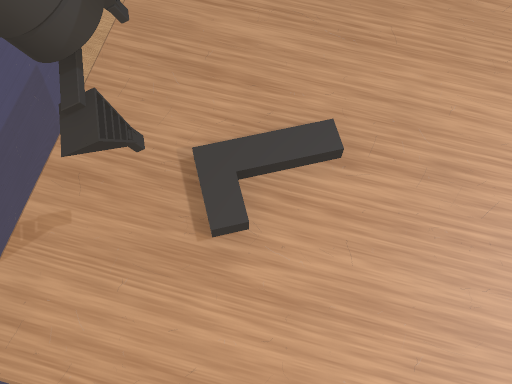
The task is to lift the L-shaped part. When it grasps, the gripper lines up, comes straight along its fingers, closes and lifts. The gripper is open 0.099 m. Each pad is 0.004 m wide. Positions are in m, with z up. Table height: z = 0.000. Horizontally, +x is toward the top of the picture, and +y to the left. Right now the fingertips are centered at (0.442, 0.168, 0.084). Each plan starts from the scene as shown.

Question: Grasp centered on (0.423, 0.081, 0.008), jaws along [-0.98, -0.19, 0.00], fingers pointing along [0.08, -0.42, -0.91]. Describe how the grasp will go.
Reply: It's held firmly, and lifts cleanly.

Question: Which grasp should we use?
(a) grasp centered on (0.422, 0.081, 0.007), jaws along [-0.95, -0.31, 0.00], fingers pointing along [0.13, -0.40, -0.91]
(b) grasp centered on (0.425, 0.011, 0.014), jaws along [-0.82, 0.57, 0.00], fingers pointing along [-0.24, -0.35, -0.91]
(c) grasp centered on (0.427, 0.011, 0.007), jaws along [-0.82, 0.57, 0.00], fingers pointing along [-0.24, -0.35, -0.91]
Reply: (a)

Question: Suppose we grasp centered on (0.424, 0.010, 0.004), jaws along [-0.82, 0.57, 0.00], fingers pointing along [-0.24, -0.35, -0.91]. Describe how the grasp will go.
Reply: It slips out as the fingers close.

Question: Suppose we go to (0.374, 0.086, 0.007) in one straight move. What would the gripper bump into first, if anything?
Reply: The L-shaped part

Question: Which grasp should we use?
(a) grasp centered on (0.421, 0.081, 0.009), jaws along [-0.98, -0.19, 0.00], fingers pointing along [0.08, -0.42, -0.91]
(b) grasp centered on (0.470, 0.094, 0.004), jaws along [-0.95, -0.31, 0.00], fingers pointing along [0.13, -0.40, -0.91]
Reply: (a)

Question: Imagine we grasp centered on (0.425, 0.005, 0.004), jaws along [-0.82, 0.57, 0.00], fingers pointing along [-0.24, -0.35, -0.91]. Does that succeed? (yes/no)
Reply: no

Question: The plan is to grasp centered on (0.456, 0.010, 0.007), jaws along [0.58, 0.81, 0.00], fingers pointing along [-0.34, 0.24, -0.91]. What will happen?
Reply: The fingers miss it, and close on air.

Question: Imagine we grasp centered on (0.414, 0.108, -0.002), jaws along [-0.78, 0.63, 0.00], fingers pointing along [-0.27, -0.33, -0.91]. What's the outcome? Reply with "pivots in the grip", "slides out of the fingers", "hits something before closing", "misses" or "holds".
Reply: hits something before closing

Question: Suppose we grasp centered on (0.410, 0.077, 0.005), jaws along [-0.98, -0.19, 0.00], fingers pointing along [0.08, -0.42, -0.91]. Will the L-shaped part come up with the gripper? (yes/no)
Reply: yes

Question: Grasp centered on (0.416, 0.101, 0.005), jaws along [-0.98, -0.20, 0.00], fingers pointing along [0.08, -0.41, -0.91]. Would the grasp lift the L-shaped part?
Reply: No
